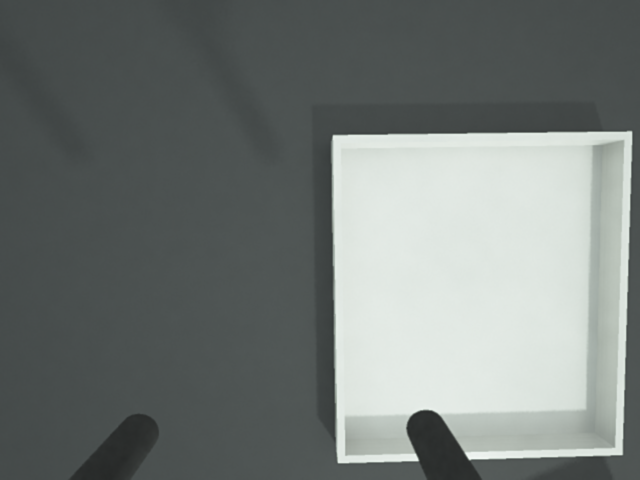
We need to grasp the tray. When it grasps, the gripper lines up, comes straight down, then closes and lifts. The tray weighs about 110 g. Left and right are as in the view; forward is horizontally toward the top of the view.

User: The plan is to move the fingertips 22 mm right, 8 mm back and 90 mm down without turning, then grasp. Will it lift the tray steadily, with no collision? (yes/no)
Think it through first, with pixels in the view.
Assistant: Open fingertips: (264, 354) and (405, 352)
Their height above the table: 6 mm
Way in: clear.
The fingers overlap it by 12 mm from their tips.
Width at the pads: 3 mm
Once gripped, the pads press on it head-on.
Weight: about 110 g
Center of mass: (471, 295), 83 mm horizontally from the middle of where it's gripped
The pads can hold that.
Answer: yes
